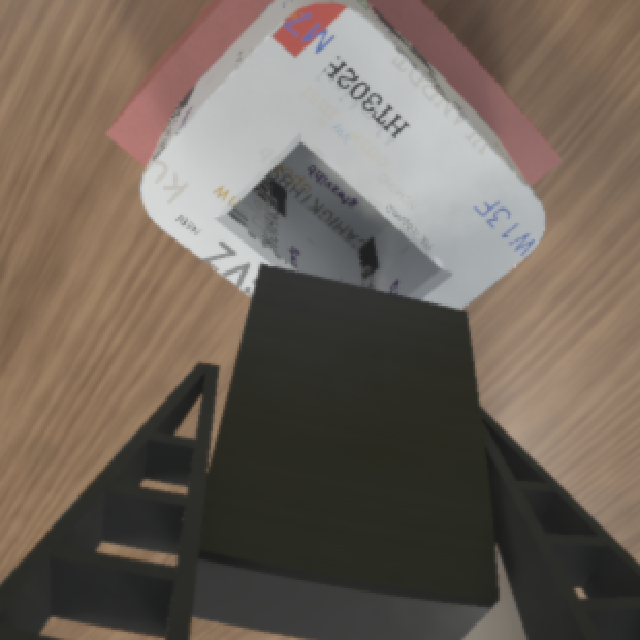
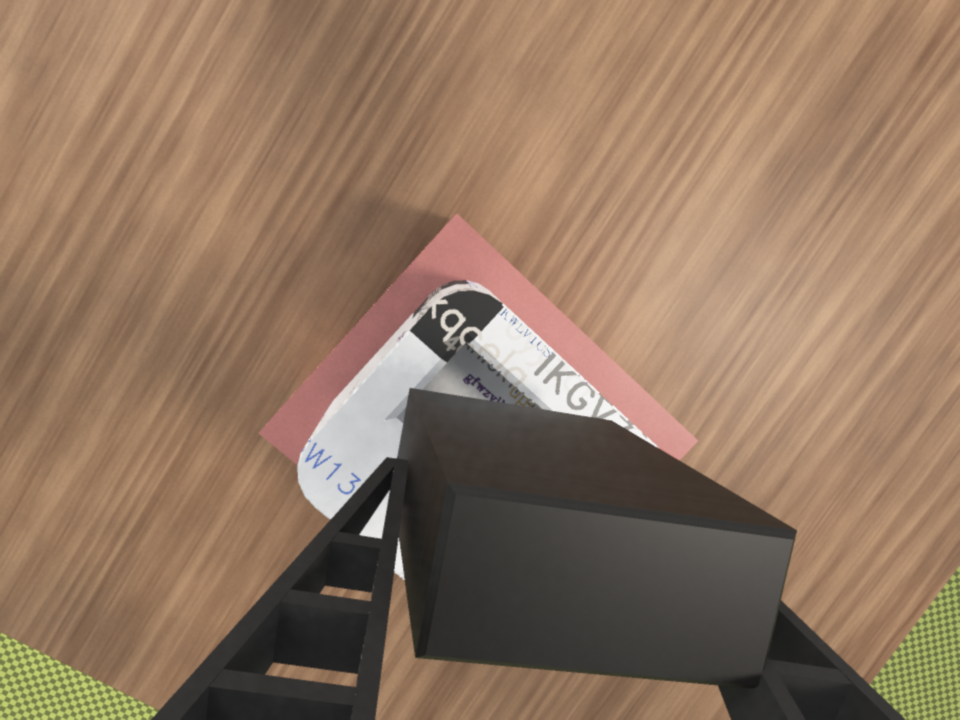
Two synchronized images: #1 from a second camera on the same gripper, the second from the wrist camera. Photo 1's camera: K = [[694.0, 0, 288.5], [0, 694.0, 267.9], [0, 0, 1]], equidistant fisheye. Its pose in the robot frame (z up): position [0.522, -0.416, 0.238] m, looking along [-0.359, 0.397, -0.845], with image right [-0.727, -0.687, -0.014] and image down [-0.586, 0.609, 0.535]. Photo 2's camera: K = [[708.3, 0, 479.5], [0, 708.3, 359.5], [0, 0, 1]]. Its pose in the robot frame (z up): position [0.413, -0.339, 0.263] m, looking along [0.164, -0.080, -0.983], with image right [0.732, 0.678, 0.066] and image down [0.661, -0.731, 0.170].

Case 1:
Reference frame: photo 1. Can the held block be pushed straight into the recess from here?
Not yet. Swing the held block's rear end 6° right, pivoting on its tip. Twist it 32° clockwise, as seen from its rear end. Shift the held block 1.7 mm left and 5.8 mm toward the camera. Then slide it straight in.

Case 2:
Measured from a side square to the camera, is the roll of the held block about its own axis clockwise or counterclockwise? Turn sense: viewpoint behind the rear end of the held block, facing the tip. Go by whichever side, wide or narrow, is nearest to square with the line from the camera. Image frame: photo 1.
Clockwise
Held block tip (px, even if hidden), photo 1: (353, 322)
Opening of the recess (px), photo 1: (338, 246)
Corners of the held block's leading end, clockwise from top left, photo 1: (264, 265), (460, 310), (431, 373), (249, 333)
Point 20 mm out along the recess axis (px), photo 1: (342, 295)
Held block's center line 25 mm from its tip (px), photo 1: (347, 409)
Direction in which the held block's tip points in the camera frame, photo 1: [0.11, -0.57, 0.81]
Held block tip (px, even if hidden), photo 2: (503, 451)
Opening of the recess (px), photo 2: (504, 446)
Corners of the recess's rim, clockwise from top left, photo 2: (466, 343), (608, 472), (539, 543), (395, 419)
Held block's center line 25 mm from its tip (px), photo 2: (531, 487)
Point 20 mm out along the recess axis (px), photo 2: (513, 473)
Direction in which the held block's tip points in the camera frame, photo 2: [-0.16, -0.12, 0.98]
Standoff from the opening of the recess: 21.9 mm
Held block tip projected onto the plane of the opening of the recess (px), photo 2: (494, 424)
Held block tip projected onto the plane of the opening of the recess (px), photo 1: (347, 266)
